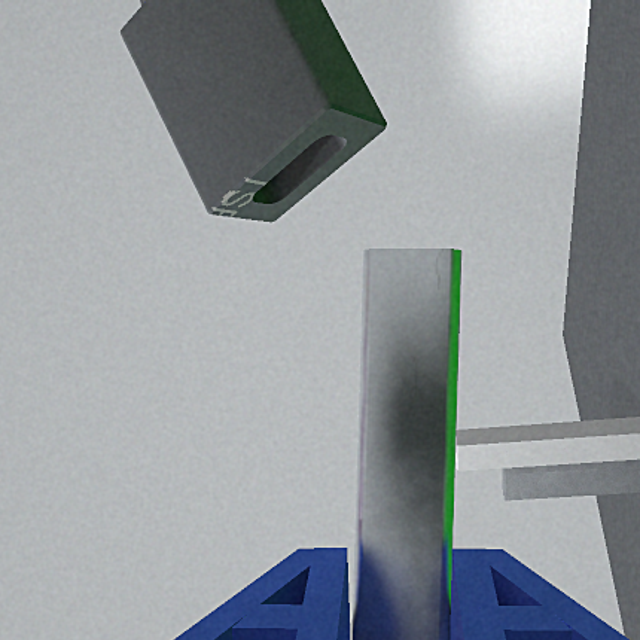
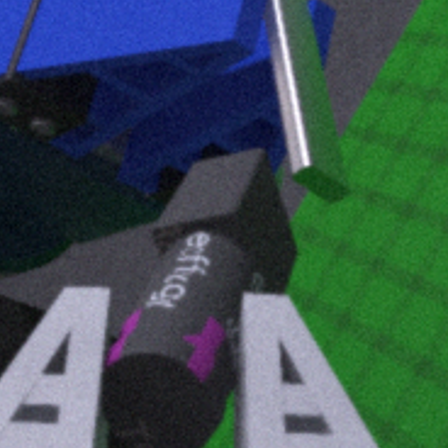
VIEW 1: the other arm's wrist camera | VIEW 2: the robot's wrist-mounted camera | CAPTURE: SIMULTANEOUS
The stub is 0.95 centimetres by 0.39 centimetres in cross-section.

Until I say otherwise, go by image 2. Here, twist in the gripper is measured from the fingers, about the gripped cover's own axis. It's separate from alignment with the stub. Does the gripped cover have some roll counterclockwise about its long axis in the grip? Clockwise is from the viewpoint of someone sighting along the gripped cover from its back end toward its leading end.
Yes
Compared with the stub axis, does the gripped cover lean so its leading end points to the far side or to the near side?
Far side
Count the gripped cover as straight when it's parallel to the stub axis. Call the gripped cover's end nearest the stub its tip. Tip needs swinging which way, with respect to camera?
Toward the camera.
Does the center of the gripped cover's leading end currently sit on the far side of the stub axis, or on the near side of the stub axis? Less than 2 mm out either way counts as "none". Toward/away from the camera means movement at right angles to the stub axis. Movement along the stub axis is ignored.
Near side
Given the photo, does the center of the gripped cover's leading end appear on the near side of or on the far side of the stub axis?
Near side
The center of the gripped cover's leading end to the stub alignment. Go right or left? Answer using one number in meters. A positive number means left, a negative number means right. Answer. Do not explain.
-0.0107
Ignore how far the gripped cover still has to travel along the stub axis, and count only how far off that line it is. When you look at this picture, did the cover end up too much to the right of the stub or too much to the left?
left
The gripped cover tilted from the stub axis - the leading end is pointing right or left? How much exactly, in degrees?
Right, 13°
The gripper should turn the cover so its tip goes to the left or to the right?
So the tip goes to the left.
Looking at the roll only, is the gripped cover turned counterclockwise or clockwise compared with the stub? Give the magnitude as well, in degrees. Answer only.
Clockwise, 25°
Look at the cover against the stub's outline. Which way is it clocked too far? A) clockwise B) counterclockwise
A
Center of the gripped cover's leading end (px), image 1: (298, 171)
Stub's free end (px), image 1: (412, 252)
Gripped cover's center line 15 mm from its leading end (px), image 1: (230, 37)
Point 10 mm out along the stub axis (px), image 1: (415, 149)
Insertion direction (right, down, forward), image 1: [-0.03, 1.00, 0.01]
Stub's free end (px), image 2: (321, 184)
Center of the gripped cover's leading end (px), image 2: (246, 208)
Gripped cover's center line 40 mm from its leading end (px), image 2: (169, 377)
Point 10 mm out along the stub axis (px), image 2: (332, 240)
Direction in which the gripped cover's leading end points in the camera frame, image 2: [0.25, -0.36, 0.90]
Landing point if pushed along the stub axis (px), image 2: (241, 173)
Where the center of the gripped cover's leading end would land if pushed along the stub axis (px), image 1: (296, 240)
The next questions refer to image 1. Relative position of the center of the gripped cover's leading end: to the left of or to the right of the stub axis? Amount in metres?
Left, 0.0110 m
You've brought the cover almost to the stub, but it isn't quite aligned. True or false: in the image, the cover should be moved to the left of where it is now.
False
